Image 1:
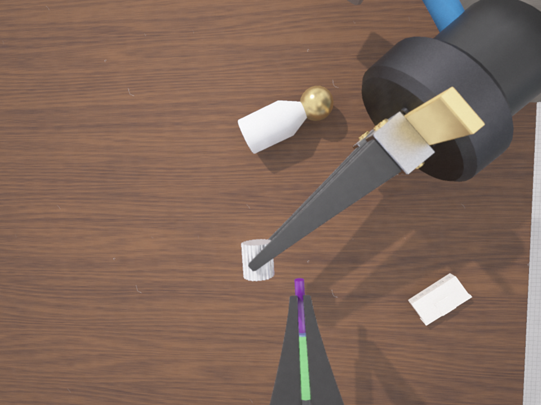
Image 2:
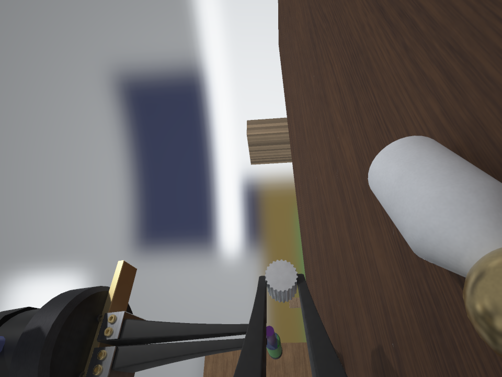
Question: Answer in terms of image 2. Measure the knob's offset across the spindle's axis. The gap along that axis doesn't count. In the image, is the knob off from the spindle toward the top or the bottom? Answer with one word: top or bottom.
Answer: top
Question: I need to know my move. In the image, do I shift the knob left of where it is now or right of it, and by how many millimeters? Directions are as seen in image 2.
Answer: Left of it, 9.1 mm
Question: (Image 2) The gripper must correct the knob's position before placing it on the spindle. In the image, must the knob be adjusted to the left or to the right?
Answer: To the left
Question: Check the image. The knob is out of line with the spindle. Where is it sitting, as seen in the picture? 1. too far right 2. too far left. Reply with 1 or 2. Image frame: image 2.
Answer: 1
